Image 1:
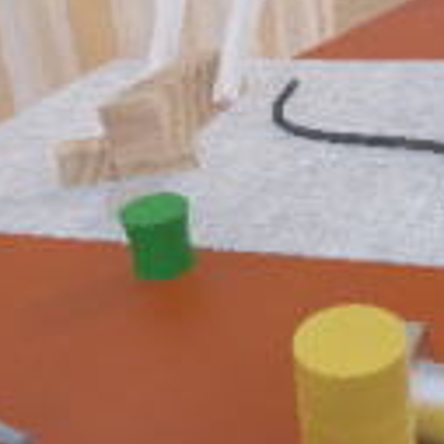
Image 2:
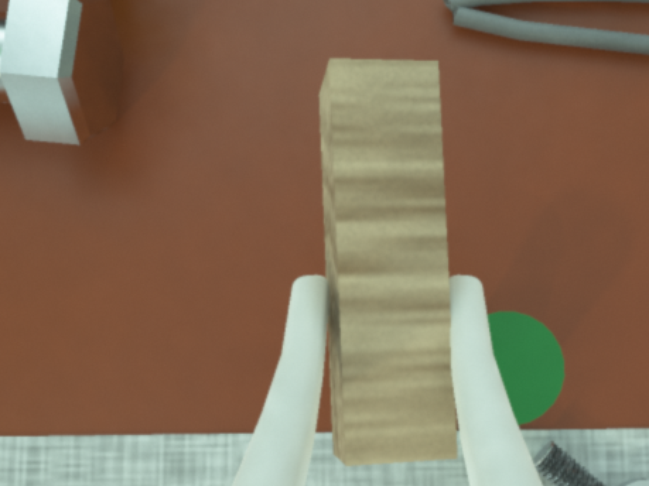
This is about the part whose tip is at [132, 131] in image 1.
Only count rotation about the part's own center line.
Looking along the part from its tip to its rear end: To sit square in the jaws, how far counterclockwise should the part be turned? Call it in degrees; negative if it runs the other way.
-10
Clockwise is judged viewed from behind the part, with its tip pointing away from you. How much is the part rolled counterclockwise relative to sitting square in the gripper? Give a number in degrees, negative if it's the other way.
-10
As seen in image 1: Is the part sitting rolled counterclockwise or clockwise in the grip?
Counterclockwise
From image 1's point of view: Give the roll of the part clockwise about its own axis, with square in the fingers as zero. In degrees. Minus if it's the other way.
-10
